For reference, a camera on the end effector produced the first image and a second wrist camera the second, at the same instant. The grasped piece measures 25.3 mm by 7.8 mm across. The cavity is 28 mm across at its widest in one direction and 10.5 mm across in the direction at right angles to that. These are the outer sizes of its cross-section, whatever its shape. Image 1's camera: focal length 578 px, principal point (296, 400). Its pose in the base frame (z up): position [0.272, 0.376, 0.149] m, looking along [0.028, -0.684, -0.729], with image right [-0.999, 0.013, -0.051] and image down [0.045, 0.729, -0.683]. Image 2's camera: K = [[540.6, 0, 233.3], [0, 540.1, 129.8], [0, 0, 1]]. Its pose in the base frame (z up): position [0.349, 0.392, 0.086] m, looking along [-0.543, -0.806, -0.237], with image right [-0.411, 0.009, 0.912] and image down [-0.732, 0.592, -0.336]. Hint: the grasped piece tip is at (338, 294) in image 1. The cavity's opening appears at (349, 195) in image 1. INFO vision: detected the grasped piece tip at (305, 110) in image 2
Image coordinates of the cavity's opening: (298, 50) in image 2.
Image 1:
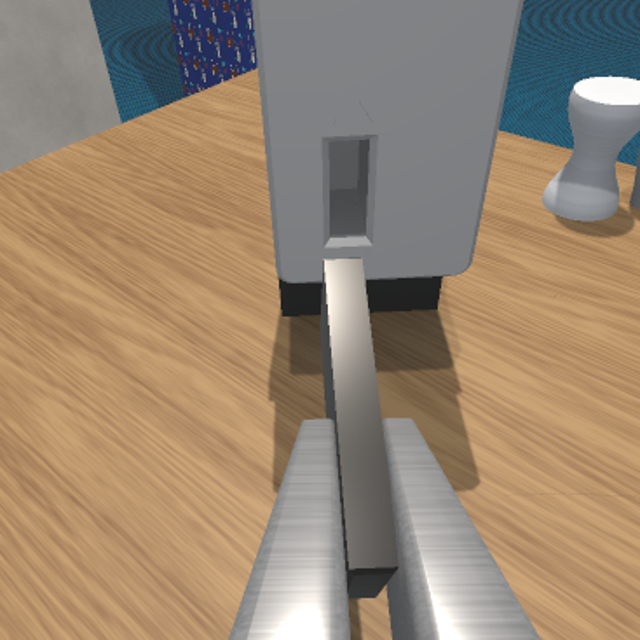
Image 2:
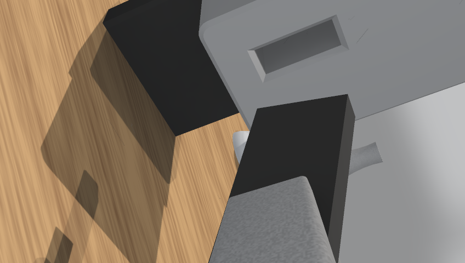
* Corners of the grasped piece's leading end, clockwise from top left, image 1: (327, 259), (357, 258), (348, 325), (323, 325)
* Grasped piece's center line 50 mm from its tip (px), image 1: (359, 515)
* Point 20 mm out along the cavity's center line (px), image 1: (354, 234)
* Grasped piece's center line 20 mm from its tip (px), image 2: (294, 163)
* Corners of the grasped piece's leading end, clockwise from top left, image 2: (261, 108), (345, 94), (351, 112), (269, 124)
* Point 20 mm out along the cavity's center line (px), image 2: (304, 80)
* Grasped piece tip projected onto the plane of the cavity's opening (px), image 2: (290, 38)
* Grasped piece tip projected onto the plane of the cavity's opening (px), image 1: (329, 198)
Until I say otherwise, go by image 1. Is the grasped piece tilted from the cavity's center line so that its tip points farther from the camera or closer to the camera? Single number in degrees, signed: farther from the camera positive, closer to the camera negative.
-15.9
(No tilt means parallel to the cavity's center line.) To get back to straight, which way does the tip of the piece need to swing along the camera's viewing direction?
Away from the camera
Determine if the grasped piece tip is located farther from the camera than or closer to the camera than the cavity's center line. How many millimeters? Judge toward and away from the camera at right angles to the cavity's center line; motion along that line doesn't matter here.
0 mm
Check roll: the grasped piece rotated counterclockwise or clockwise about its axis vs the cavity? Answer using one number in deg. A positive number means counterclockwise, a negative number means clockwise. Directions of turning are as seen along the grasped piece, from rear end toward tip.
-2.4
